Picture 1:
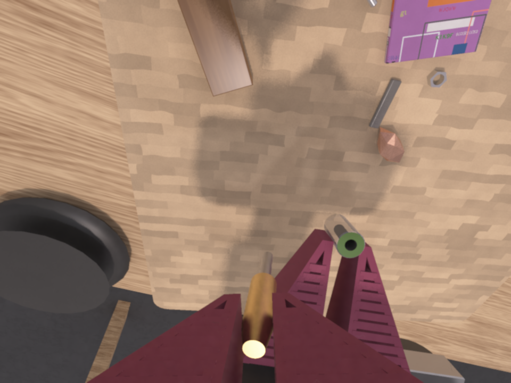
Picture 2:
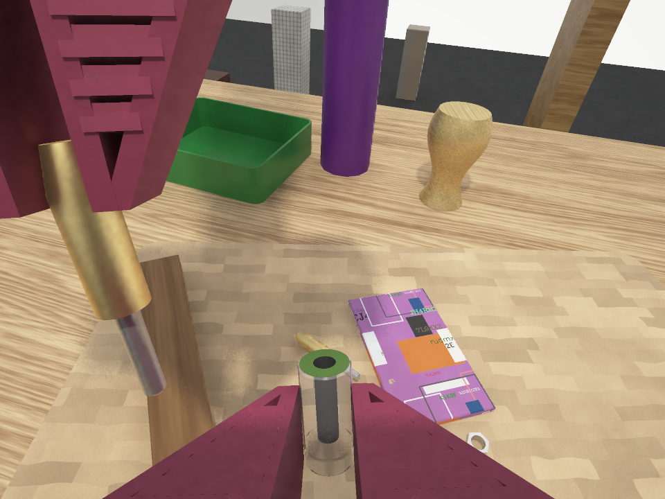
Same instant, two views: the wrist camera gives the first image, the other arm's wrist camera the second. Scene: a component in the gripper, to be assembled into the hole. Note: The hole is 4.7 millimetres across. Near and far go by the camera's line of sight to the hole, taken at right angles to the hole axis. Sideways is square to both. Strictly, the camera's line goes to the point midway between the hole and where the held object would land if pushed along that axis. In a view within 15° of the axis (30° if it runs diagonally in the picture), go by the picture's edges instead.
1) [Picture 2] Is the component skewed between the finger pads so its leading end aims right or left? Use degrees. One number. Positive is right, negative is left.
+5

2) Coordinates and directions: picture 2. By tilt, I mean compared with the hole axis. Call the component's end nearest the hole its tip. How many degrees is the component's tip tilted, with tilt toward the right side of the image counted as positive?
6°

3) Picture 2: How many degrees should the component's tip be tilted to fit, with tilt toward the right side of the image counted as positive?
-6°

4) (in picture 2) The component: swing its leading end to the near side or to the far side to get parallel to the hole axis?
near side

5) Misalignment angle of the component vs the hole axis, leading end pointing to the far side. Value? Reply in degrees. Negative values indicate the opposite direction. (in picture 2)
+6
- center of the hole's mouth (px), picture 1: x=350, y=245
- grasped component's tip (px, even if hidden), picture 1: x=267, y=255
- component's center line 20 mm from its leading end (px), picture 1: x=263, y=287
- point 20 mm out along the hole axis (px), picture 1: x=369, y=269
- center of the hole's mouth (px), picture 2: x=324, y=362
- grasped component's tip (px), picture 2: x=155, y=390
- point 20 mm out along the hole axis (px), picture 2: x=319, y=269
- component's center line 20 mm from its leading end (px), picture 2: x=119, y=295
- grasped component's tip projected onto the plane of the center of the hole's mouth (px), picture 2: x=156, y=394
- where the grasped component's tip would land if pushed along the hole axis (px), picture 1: x=267, y=254
